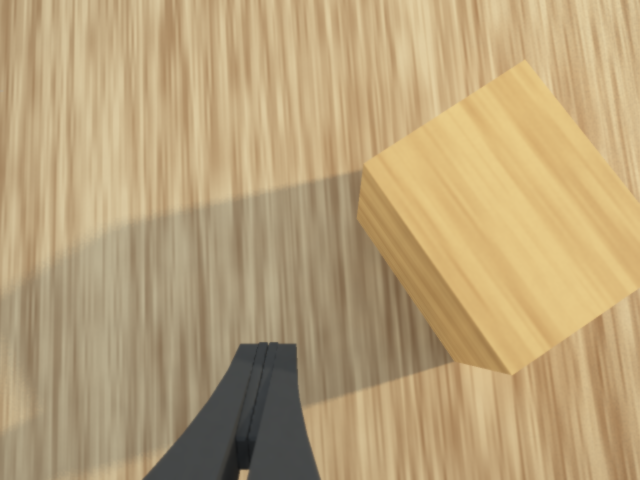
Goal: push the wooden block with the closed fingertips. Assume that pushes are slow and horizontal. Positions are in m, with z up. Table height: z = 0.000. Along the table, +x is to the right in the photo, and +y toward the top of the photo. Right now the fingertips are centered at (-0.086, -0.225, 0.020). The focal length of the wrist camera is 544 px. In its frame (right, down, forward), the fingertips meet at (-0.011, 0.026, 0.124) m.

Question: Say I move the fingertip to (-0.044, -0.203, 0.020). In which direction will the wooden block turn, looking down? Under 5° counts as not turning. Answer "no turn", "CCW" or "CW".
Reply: no turn

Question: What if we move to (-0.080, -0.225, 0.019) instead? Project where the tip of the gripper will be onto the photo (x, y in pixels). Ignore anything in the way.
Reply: (294, 354)

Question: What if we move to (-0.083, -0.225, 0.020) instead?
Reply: (281, 355)

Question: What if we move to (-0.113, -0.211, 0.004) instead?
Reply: (175, 296)
